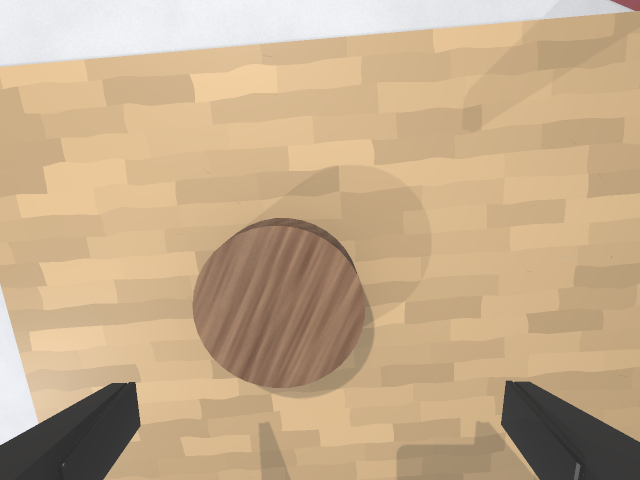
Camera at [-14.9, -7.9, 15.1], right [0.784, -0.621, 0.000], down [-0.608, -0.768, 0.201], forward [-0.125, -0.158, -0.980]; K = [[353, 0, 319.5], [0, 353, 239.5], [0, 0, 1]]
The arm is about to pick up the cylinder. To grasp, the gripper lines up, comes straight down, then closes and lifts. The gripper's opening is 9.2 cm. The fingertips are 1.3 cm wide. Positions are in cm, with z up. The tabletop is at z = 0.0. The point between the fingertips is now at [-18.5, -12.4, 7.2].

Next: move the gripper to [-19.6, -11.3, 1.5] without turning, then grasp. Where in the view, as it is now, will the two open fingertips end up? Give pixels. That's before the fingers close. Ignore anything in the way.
[168, 307] and [393, 306]

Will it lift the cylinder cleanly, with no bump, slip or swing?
Yes.

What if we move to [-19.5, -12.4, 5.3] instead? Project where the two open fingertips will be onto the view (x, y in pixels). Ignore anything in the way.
[146, 380] and [444, 379]

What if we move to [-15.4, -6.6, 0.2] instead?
[178, 150] and [402, 149]

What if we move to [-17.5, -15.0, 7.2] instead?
[236, 450] and [588, 449]

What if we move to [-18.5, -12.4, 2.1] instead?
[203, 319] and [437, 318]

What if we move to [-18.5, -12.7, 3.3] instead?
[198, 339] and [452, 338]

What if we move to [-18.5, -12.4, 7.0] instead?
[142, 399] and [499, 398]
